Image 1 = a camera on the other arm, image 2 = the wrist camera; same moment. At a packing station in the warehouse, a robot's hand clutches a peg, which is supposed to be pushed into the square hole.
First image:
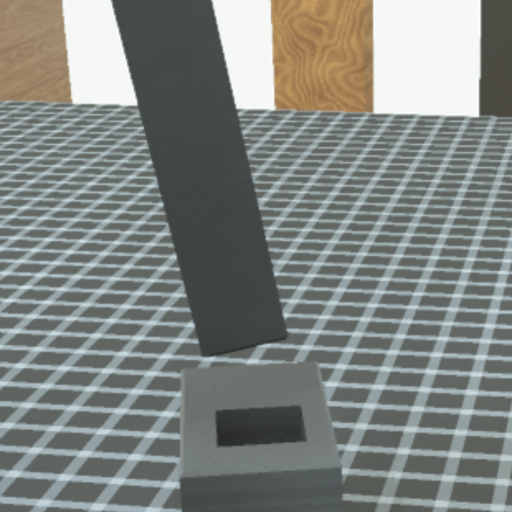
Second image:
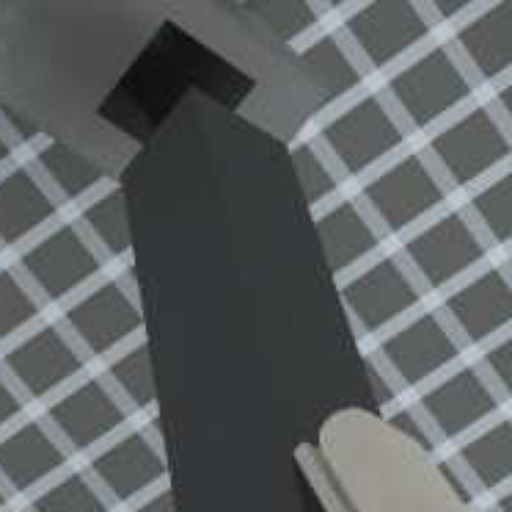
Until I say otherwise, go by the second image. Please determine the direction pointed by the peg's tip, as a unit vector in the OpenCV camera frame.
[0.09, -0.48, 0.87]

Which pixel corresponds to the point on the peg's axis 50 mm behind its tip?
(258, 376)

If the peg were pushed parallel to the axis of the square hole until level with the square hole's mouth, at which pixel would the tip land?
(172, 115)

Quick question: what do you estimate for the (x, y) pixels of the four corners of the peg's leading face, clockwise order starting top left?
(191, 90), (277, 143), (212, 221), (128, 170)

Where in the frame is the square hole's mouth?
(175, 97)

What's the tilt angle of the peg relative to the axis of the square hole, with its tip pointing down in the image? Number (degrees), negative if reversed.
-8

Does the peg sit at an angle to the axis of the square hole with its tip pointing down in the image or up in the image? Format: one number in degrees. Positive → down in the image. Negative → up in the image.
-8

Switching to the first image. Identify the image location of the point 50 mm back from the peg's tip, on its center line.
(171, 40)

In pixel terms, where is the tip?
(242, 335)

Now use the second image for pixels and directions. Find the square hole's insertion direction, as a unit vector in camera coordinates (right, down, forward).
[0.00, -0.35, 0.94]

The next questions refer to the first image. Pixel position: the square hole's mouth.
(260, 425)

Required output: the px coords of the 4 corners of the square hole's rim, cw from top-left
(215, 410), (300, 405), (307, 441), (216, 447)

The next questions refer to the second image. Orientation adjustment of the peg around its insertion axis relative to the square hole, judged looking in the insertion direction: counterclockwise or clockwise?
clockwise

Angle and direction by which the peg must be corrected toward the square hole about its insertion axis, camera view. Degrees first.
3° clockwise

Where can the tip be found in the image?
(202, 157)

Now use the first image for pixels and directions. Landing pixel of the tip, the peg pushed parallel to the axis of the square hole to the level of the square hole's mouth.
(247, 429)

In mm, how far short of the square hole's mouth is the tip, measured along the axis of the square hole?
18 mm

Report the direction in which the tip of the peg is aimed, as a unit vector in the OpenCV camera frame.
[0.17, 0.89, 0.42]

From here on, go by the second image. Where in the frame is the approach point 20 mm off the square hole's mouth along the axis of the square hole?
(210, 143)

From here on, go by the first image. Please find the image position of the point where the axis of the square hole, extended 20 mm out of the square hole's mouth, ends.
(254, 319)

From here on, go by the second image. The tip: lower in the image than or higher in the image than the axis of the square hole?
lower

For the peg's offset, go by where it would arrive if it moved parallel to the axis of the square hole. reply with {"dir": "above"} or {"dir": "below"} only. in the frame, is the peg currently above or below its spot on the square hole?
{"dir": "below"}
